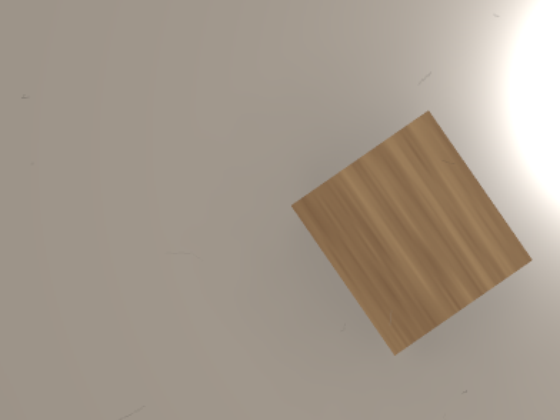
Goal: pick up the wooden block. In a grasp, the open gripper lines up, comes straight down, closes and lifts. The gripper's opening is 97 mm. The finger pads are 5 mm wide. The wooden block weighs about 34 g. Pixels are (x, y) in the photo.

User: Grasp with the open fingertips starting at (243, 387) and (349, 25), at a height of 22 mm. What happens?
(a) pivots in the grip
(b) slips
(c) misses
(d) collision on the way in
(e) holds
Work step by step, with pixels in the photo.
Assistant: Way in: clear.
The fingers overlap it by 6 mm from their tips.
They meet a corner or a slope.
That's too steep for friction to hold.
Answer: b
